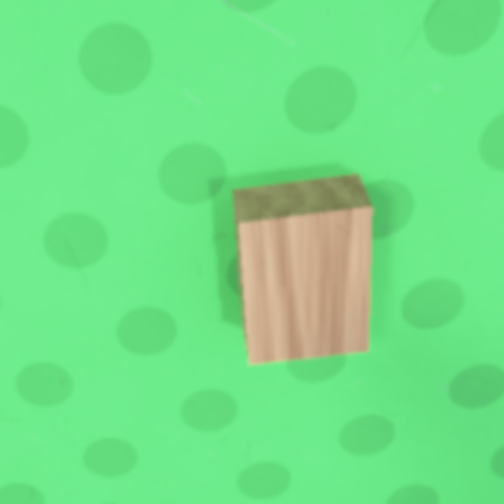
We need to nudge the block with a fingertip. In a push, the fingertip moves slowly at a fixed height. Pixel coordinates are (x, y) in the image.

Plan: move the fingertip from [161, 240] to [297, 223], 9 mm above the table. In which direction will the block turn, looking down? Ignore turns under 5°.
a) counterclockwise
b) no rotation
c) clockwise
c

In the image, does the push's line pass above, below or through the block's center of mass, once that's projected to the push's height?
Above it

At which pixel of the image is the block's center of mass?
[302, 272]

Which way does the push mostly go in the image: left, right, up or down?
right
